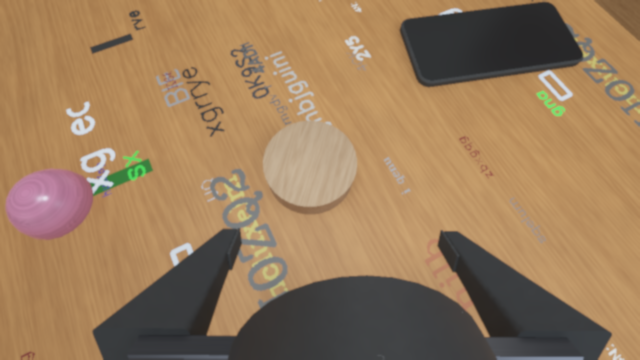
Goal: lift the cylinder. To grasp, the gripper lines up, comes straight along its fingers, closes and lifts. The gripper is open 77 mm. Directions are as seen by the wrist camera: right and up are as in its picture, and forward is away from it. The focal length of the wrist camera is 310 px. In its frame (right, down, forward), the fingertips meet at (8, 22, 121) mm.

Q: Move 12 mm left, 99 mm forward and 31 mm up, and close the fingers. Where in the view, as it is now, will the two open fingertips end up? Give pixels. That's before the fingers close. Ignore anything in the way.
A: (259, 167) and (367, 168)

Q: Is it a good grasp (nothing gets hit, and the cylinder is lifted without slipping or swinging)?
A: Yes.
